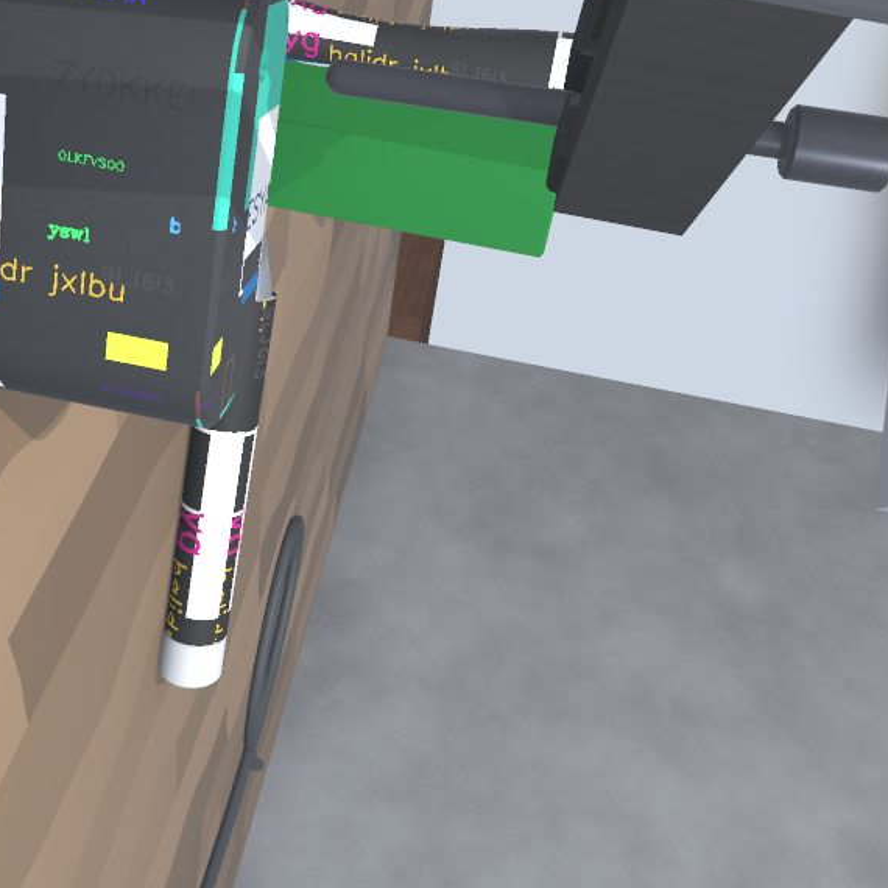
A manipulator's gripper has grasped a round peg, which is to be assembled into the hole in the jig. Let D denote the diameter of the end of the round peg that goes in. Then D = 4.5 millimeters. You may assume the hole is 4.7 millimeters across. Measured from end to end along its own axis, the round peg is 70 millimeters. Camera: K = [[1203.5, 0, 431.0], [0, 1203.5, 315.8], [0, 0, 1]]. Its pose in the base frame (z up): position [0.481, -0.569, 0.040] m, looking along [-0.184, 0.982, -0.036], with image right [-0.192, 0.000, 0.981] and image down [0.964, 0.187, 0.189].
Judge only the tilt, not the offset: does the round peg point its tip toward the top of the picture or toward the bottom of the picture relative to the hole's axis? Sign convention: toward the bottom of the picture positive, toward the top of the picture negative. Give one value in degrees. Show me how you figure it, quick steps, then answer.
Tip at x=326, y=74
50 mm back along its center line: x=725, y=132
If it were straight, that would be at x=720, y=147
The difference has a component of 16.0 px toward the top of the picture
At about 8.26 px/mm, that's 16.0 / 8.26 = 1.9 mm
Its rear end leans asin(1.9 / 50) = 2° that way, so its tip points toward the bottom of the picture
So: 2
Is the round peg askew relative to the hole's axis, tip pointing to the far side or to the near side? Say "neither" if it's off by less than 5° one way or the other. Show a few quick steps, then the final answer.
Tip at x=326, y=74
50 mm back along its center line: x=725, y=132
If it were straight, that would be at x=720, y=147
The difference has a component of 2.5 px to the near side
At about 1.39 px/mm, that's 2.5 / 1.39 = 1.8 mm
Its rear end leans asin(1.8 / 50) = 2° that way, so its tip points to the far side
So: neither
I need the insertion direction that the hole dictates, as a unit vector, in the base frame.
[0.00, 0.00, -1.00]
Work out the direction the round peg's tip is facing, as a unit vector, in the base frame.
[0.02, 0.05, -1.00]
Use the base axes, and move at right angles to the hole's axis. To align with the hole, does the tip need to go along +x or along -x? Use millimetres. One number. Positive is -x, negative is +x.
0.0
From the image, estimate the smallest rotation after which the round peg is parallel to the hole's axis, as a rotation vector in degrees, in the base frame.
[-3, 1, 0]
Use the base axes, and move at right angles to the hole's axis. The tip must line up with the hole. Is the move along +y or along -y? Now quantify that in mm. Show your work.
Move toward the bottom of the picture ≈ 0.0 mm, along [0.93, 0.36, 0.00]
Move to the far side ≈ -0.1 mm, along [-0.36, 0.93, 0.00]
y: 0.0 × 0.36 + -0.1 × 0.93 = -0.1 mm
So: 0.1 mm -y
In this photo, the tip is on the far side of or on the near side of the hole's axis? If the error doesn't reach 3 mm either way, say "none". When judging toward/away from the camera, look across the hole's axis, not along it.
none
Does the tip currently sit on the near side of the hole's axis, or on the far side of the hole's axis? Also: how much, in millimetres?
0.1 mm to the far side
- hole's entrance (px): x=264, y=62
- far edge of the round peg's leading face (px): x=327, y=74
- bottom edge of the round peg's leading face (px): x=325, y=82
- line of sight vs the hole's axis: 78°
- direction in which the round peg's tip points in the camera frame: [-0.98, -0.16, 0.08]
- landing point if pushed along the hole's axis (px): x=264, y=63
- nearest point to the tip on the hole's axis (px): x=326, y=74
